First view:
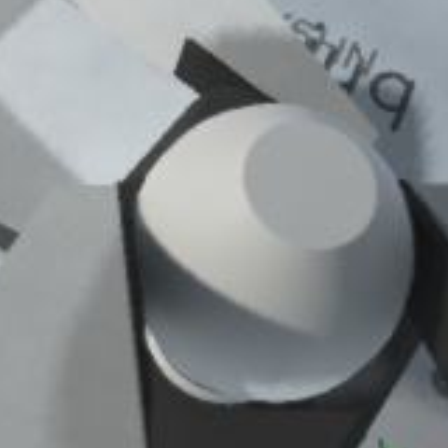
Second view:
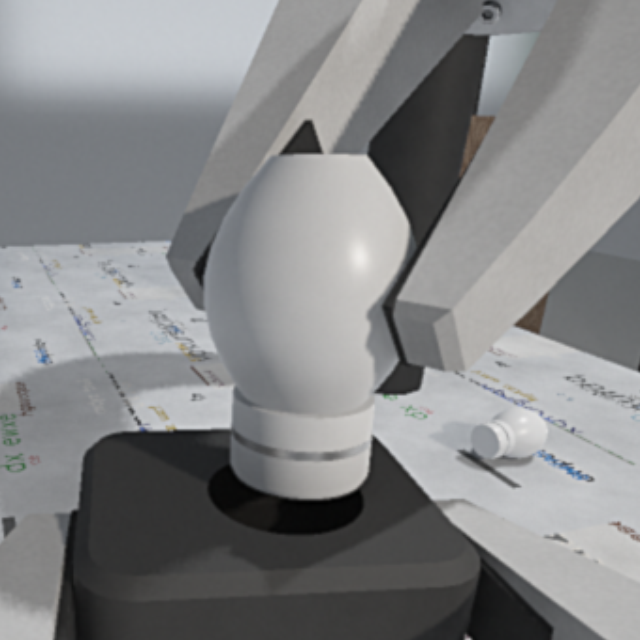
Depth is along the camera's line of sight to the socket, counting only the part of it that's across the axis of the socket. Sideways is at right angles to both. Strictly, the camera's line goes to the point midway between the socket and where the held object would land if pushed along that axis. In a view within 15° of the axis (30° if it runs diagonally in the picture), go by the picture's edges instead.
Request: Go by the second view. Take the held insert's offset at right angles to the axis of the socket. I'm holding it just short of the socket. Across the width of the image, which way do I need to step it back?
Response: To the left.
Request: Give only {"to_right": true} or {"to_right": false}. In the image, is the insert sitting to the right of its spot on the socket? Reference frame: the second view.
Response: {"to_right": true}
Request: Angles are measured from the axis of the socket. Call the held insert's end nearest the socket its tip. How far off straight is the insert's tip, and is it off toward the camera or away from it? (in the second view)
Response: 2.6°, toward the camera
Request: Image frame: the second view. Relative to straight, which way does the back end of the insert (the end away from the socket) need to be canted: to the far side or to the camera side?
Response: Camera side
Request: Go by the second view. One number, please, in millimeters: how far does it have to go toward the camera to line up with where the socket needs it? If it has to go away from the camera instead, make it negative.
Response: +3.3 mm
